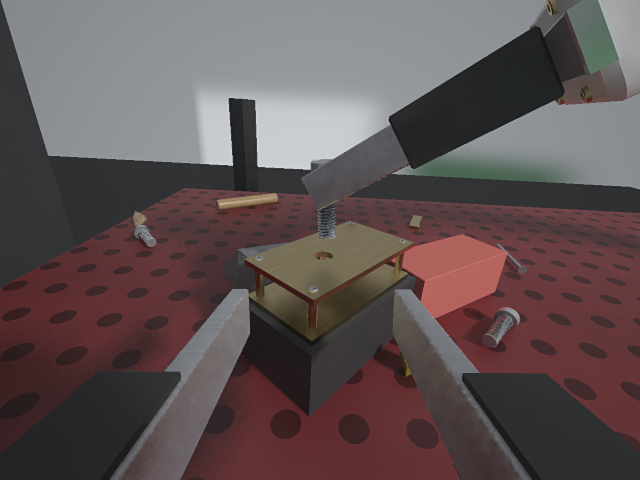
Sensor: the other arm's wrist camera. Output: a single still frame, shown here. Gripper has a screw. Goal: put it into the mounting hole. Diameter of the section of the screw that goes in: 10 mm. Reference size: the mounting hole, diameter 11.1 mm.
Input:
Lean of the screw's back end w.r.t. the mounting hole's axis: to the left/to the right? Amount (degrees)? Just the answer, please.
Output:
left, 4°
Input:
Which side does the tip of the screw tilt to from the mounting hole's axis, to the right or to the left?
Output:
right
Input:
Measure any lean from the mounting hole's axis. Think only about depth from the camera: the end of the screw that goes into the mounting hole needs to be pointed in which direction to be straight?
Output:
Away from the camera
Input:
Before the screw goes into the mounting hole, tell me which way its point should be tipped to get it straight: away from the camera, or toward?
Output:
Away
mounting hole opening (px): (323,255)
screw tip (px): (326,236)
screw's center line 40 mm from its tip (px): (325,161)
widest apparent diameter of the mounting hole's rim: 19 px
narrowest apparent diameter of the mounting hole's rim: 9 px
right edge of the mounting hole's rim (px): (333,256)
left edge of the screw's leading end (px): (318,236)
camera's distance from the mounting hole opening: 17.5 cm
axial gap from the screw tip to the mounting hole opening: 13.3 mm
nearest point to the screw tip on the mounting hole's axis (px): (324,234)
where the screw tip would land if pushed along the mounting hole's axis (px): (325,258)
